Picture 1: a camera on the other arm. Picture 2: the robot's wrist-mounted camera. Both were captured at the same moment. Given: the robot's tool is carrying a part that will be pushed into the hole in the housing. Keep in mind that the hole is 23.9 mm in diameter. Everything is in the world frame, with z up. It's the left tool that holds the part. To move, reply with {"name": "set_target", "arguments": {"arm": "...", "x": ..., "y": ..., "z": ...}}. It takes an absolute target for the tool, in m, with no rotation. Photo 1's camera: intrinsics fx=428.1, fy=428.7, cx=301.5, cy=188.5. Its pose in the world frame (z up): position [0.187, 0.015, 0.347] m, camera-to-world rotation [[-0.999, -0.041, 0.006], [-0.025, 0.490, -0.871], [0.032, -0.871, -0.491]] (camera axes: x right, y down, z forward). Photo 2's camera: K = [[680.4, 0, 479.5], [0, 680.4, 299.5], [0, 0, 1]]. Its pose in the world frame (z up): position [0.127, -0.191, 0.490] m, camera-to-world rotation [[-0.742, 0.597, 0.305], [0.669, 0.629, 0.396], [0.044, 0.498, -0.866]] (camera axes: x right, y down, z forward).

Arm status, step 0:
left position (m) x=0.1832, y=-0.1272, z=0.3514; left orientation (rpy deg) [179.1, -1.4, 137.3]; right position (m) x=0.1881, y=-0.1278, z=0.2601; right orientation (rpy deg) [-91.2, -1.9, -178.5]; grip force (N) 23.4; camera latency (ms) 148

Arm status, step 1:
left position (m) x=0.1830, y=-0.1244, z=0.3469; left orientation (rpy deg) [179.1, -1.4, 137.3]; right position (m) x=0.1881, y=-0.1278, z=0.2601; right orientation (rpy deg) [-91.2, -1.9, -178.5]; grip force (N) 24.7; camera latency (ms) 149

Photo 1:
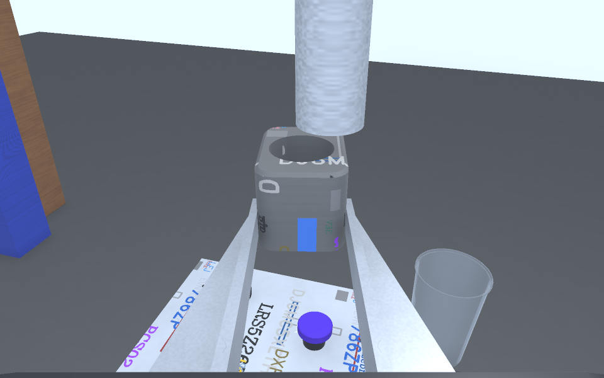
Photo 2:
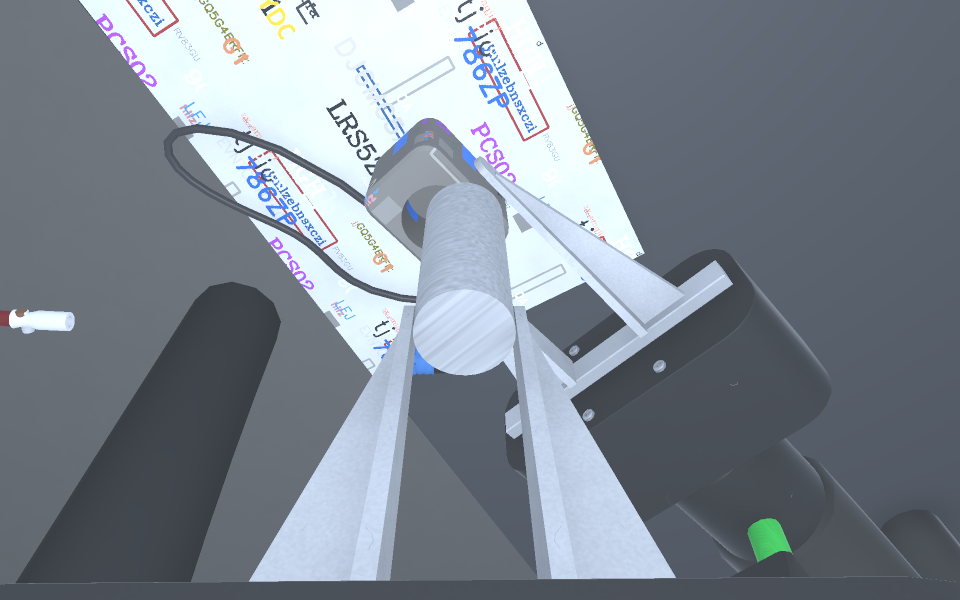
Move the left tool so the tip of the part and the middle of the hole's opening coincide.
{"name": "set_target", "arguments": {"arm": "left", "x": 0.1925, "y": -0.1265, "z": 0.3363}}
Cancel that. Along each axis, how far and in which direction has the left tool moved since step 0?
x=-0.0002, y=0.0028, z=-0.0045
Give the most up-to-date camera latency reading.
149 ms
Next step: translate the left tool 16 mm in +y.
{"name": "set_target", "arguments": {"arm": "left", "x": 0.1830, "y": -0.1084, "z": 0.3469}}
